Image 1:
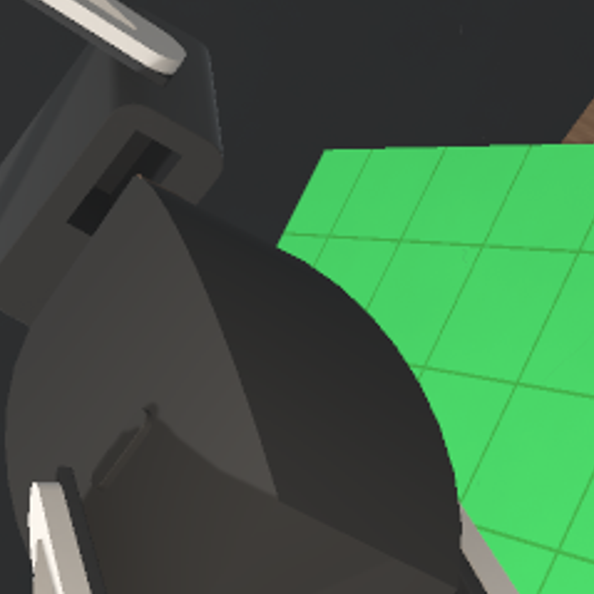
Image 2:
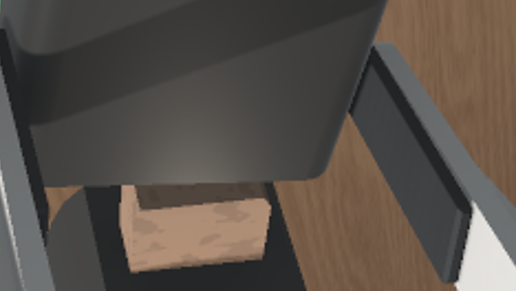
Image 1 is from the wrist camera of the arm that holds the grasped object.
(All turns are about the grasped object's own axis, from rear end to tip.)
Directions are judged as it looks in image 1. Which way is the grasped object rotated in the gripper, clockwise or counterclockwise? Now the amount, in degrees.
clockwise, 28°
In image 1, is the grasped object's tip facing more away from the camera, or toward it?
away
